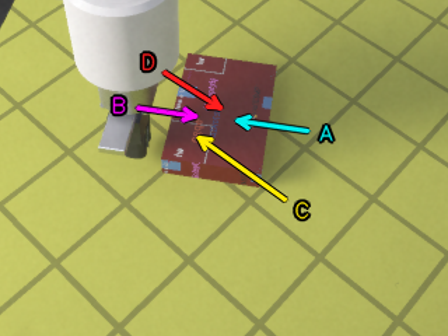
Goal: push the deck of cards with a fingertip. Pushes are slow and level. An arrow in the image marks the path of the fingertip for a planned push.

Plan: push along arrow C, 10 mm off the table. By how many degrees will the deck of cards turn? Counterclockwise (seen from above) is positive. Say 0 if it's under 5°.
-43
